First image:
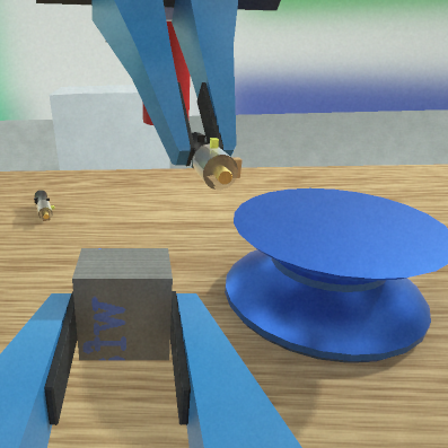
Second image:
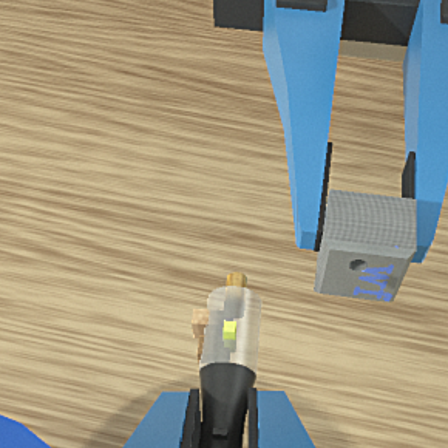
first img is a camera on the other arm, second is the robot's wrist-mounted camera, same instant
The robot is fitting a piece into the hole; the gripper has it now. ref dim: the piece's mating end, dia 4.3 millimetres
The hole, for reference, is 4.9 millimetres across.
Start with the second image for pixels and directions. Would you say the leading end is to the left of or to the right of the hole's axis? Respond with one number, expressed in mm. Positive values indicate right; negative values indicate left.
-28
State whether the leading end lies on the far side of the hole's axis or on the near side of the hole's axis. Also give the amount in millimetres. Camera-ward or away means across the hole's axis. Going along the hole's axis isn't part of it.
20 mm to the near side
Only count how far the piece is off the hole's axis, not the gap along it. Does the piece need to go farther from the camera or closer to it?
Farther from the camera, by 20 mm.
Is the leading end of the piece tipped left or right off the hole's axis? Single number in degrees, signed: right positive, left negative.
-4
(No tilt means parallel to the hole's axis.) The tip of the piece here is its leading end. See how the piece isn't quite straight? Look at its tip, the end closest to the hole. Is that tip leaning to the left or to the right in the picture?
Left
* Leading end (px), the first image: (225, 177)
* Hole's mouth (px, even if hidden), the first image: (130, 268)
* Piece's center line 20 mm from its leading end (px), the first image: (210, 162)
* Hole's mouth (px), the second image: (358, 265)
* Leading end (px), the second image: (237, 277)
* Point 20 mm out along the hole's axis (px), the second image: (354, 332)
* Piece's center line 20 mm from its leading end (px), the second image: (229, 361)
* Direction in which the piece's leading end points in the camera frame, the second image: [0.07, -0.87, 0.49]
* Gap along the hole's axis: 22 mm
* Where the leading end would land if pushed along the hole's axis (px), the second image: (252, 199)
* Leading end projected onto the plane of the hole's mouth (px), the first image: (241, 200)
